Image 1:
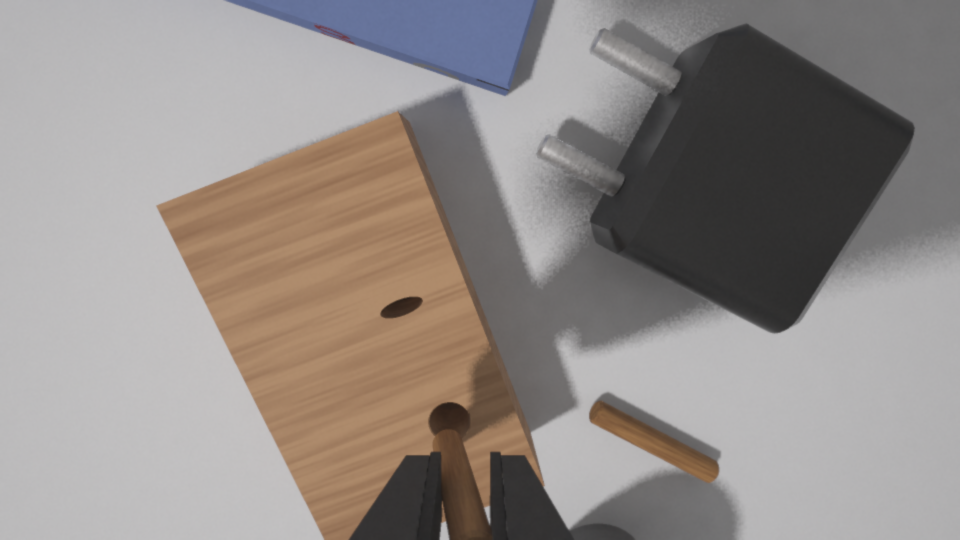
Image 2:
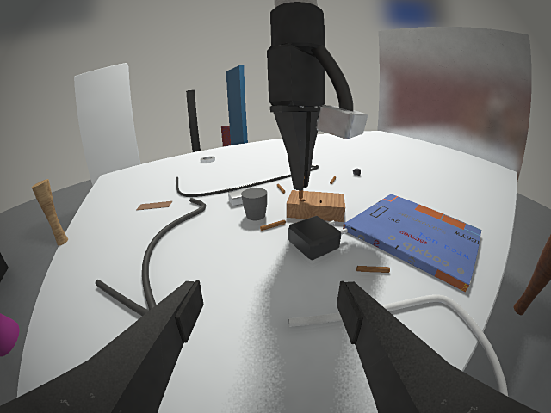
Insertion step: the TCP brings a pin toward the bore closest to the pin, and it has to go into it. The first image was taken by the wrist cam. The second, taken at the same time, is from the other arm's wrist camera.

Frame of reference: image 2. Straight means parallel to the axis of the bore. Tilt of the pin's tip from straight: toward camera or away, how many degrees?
Away, 10°
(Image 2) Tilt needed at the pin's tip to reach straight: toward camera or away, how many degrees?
Toward, 10°
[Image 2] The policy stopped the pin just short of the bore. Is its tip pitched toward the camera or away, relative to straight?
Its tip is pitched away from the camera.
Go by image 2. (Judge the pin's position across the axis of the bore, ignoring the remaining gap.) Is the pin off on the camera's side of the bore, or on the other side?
the other side
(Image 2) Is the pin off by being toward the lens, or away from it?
Away from the lens, 1.6 mm.
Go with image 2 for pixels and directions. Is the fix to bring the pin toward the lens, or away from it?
Toward the lens, 1.6 mm.
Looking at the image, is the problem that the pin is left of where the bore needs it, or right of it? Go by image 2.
It's left of it.
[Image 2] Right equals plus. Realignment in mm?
2.2 mm
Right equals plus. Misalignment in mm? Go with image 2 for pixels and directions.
-2.2 mm
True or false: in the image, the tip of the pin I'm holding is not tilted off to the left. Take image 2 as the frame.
False
